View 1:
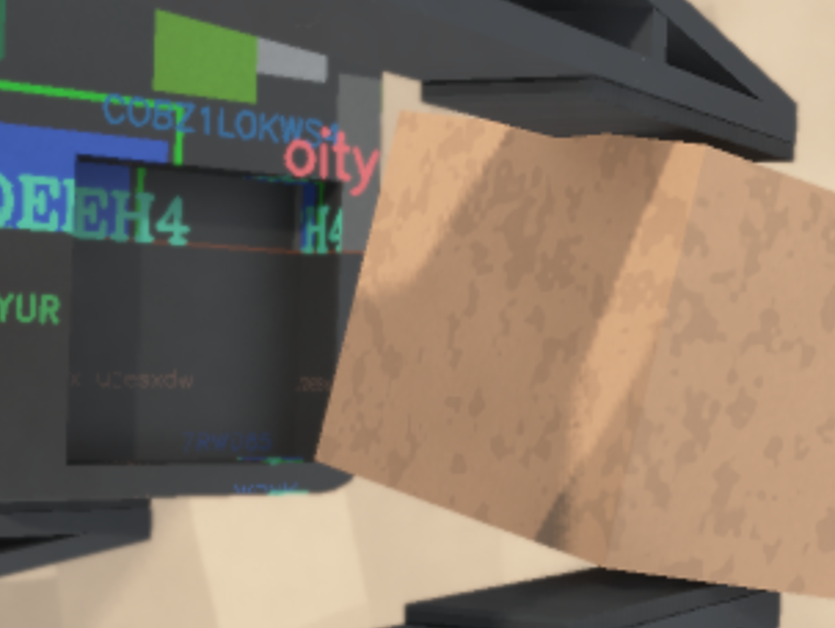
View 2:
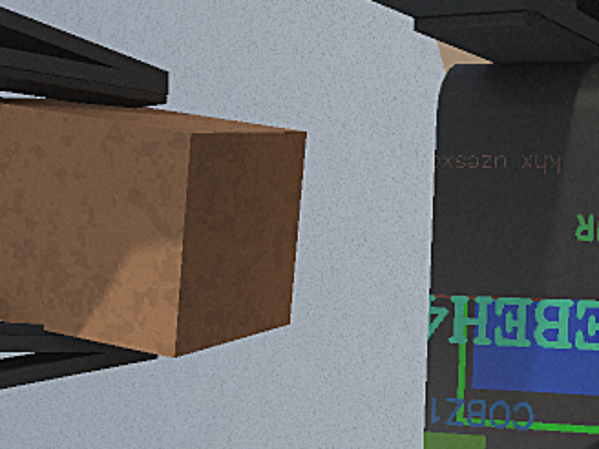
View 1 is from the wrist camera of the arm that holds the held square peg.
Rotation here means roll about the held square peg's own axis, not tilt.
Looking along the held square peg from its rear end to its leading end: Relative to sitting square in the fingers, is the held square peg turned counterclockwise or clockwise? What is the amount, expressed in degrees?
clockwise, 9°
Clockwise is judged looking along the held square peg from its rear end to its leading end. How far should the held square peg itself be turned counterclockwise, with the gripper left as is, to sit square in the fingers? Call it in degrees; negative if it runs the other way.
9
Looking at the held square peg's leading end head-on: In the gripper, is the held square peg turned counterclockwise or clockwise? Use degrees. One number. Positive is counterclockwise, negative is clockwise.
9
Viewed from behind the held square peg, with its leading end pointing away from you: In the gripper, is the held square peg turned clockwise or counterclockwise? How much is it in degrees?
clockwise, 9°
